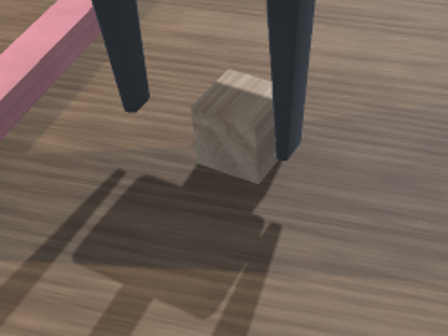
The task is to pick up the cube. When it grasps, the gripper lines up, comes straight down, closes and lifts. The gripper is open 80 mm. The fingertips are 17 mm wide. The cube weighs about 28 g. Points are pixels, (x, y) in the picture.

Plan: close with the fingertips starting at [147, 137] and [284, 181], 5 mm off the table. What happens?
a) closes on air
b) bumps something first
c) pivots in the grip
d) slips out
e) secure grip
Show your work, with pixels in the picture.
Way in: clear.
The fingers overlap it by 31 mm from their tips.
Width at the pads: 36 mm
Once gripped, the pads press on it head-on.
Weight: about 28 g
Center of mass: [243, 125], 15 mm horizontally from the middle of where it's gripped
The pads can hold that.
Answer: e
